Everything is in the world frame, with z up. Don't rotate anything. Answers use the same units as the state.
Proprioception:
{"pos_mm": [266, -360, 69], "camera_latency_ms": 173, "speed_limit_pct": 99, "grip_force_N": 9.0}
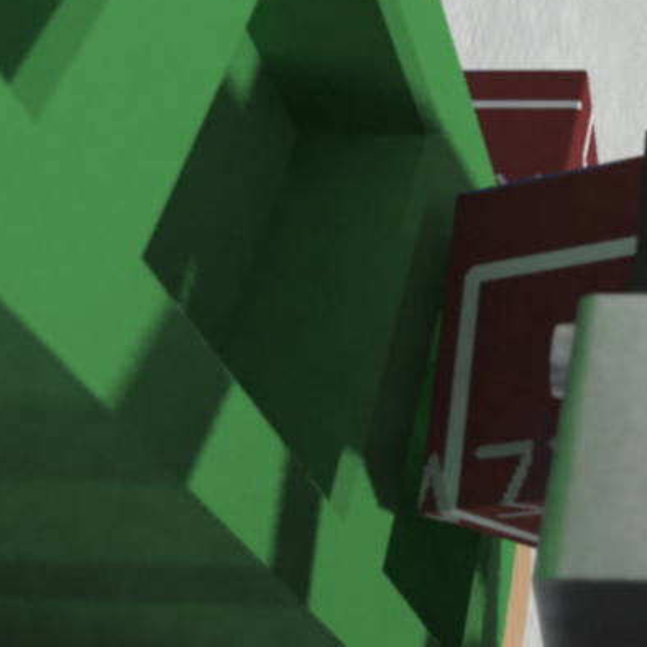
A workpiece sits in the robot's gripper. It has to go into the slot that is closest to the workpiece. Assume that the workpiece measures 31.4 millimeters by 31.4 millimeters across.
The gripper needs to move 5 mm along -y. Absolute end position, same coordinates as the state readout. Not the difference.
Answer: [266, -365, 69]

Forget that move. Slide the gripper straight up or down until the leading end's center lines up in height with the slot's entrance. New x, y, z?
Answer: [266, -360, 61]
